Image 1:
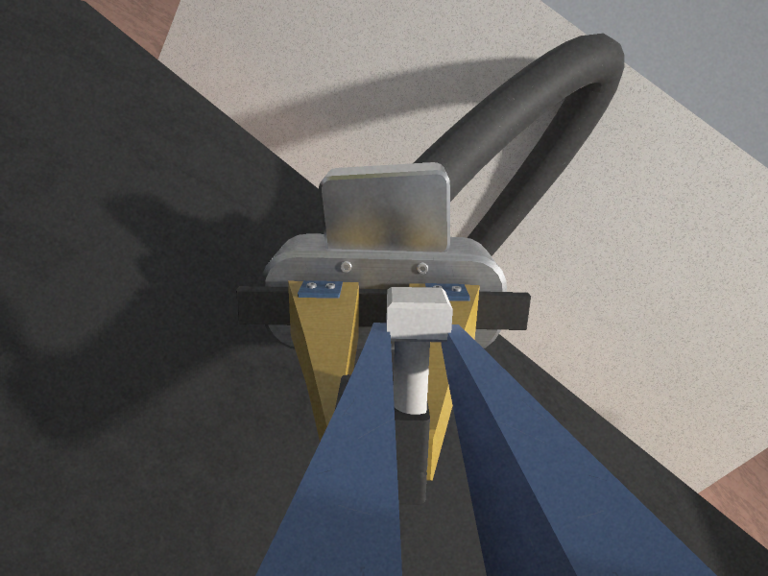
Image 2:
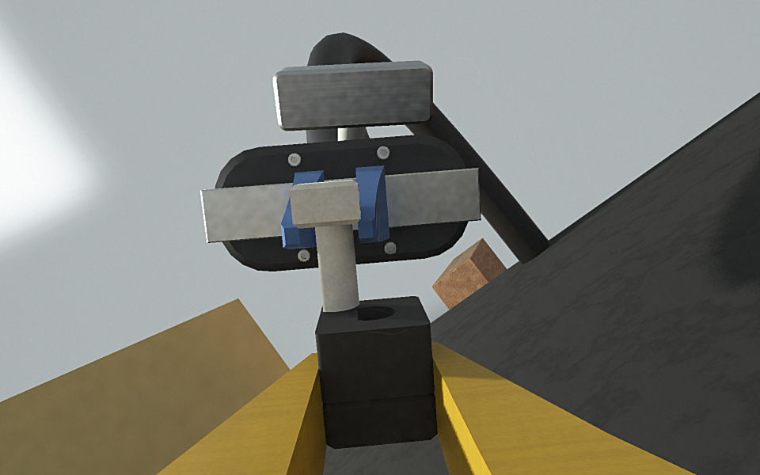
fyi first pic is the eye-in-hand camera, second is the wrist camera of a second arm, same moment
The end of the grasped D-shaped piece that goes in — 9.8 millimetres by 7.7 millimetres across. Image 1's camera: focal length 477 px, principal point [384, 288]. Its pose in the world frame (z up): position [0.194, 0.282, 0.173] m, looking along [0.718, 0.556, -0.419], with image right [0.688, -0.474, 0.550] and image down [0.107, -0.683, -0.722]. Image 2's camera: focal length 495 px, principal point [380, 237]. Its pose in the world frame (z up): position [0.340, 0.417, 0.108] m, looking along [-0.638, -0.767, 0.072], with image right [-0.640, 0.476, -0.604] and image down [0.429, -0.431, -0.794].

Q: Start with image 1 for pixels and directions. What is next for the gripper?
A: Shift the grasped D-shaped piece 7.6 mm left and 4.8 mm away from the camera. Then slide it straight in.
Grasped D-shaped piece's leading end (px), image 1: [413, 403]
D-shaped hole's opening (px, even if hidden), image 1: [382, 395]
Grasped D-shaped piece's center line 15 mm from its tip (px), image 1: [415, 344]
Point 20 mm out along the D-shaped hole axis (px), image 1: [384, 319]
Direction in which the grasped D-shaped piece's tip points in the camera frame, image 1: [-0.02, 0.96, 0.28]
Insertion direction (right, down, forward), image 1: [-0.02, 0.96, 0.28]
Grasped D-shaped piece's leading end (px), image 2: [337, 305]
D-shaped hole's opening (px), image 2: [371, 313]
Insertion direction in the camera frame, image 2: [0.08, 0.99, 0.13]
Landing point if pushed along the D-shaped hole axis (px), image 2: [337, 309]
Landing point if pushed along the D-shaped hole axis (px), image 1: [413, 406]
